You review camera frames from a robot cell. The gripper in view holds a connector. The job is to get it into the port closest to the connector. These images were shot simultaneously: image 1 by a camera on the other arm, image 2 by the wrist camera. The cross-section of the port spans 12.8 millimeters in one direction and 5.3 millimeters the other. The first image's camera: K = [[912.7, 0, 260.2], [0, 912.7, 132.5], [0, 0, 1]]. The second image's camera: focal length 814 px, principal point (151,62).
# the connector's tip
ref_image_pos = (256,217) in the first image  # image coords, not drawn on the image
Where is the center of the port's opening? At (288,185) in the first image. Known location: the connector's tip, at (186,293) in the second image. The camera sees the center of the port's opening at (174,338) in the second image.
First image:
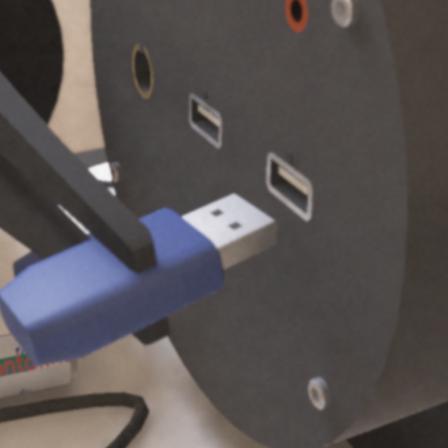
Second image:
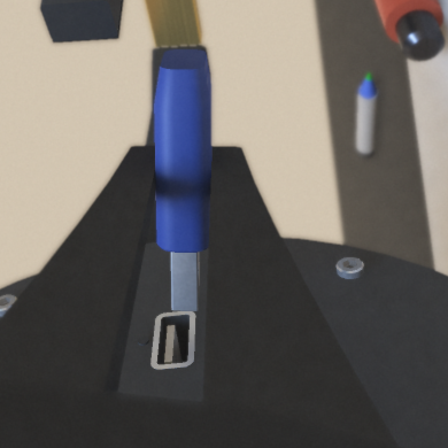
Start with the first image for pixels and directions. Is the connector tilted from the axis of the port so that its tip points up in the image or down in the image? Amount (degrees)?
Up, 11°

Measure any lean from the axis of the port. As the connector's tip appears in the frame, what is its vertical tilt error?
Tip tilted up

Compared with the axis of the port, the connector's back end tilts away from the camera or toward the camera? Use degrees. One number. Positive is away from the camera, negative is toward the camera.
-1

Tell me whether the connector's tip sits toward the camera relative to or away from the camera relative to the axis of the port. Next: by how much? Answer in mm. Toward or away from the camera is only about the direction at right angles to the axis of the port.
0 mm

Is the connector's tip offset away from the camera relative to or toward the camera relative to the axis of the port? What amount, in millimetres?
0 mm
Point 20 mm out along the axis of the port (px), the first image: (180,209)
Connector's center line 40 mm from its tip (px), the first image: (29,322)
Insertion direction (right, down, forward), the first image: [0.88, -0.16, 0.45]
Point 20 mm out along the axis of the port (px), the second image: (153,240)
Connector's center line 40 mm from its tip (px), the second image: (183,71)
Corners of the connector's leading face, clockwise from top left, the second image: (175,276), (200,277), (198,312), (171,311)
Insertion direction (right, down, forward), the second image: [0.18, 0.93, 0.33]
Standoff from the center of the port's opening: 7 mm
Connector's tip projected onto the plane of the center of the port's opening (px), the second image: (193,328)
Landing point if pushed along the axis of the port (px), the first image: (294,209)

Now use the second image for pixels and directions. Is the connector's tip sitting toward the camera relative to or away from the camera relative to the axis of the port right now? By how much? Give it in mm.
Away, 2 mm

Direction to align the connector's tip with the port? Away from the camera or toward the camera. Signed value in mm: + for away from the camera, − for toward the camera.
-2
